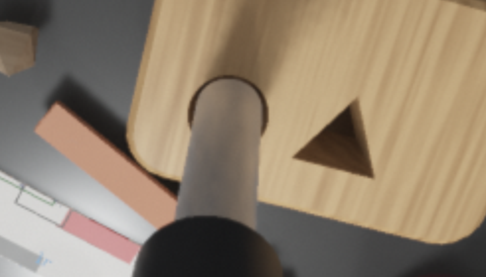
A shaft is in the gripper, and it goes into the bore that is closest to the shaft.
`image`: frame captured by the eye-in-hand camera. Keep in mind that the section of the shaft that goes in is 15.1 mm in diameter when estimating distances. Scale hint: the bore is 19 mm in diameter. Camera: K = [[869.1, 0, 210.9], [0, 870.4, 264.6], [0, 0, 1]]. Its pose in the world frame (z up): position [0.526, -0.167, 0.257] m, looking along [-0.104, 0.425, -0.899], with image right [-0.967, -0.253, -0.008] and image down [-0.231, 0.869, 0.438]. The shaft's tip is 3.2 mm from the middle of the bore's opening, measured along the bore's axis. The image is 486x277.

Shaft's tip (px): (228, 109)
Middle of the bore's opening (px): (228, 115)
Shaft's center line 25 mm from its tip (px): (222, 161)
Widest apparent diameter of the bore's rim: 82 px
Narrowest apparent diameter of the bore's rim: 79 px
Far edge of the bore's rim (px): (229, 154)
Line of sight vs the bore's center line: 16.2°
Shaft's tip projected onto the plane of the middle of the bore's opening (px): (228, 106)
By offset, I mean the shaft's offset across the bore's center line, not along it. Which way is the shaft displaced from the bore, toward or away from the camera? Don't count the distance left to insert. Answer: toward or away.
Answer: toward
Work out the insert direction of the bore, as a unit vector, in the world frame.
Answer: [0.00, 0.00, -1.00]
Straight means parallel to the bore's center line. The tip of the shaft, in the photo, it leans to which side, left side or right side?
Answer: right
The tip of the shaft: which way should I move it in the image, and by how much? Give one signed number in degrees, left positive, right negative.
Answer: 3.8°
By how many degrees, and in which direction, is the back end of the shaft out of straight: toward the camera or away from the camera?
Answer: 8.7°, away from the camera
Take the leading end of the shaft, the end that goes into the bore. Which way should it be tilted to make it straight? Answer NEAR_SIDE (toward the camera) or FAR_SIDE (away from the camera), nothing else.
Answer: FAR_SIDE
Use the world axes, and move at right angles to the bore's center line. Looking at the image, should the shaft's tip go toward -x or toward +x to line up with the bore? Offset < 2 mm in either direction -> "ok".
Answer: ok
